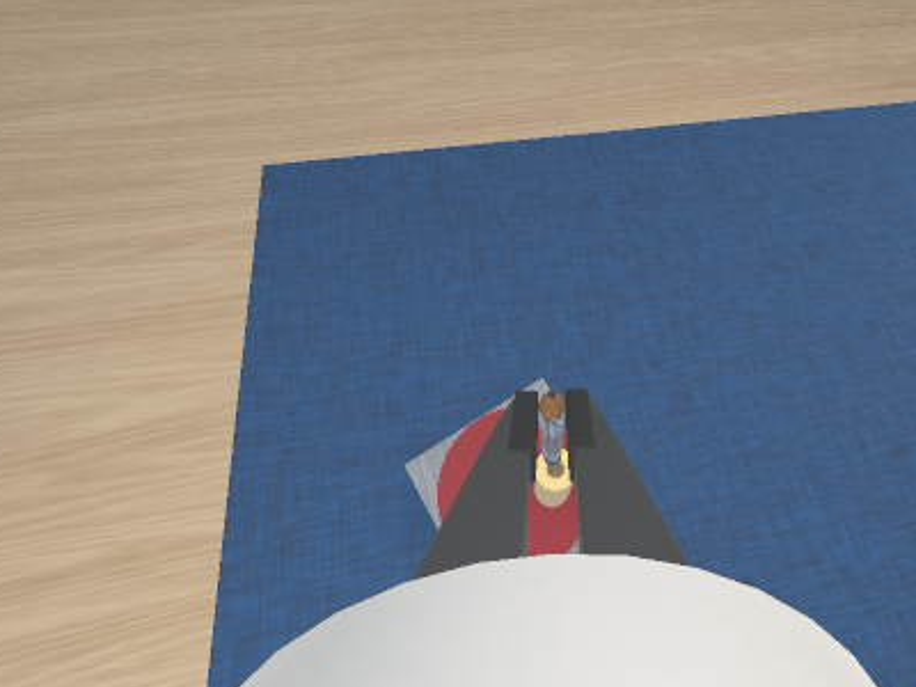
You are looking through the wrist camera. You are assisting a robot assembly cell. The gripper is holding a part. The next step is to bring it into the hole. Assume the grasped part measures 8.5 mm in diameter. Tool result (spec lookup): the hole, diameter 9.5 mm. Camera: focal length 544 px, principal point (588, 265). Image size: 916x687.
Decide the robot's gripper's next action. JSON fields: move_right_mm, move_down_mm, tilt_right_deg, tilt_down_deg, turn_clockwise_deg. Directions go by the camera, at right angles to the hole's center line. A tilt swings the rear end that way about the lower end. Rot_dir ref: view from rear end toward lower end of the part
{"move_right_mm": 2.6, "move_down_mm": -0.2, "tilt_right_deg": 2, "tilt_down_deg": -6, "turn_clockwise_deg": 0}

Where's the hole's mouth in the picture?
(555, 468)

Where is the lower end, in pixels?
(552, 456)

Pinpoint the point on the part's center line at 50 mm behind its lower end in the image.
(552, 441)

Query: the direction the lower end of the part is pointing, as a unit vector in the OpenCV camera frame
[-0.06, 0.44, 0.90]

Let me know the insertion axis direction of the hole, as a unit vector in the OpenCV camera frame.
[-0.09, 0.52, 0.85]

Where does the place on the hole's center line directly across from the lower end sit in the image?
(557, 455)

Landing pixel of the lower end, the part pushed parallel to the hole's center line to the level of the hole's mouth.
(550, 469)
